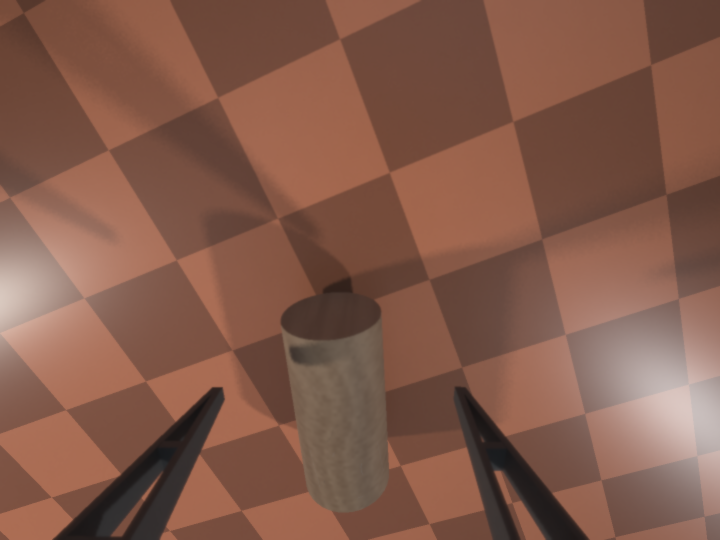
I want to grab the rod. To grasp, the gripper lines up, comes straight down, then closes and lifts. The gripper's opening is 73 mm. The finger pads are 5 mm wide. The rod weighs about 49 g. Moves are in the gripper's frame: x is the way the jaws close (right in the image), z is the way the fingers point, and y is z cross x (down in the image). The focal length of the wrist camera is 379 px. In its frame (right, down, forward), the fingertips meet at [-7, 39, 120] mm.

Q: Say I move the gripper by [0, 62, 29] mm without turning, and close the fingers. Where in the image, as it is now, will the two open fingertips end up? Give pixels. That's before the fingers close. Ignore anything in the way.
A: [266, 462] and [428, 463]

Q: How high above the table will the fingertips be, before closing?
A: 14 mm

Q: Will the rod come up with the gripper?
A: Yes

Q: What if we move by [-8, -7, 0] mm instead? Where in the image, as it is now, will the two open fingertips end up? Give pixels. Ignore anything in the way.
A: [195, 374] and [429, 374]

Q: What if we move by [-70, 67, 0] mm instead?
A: [70, 532] and [257, 534]
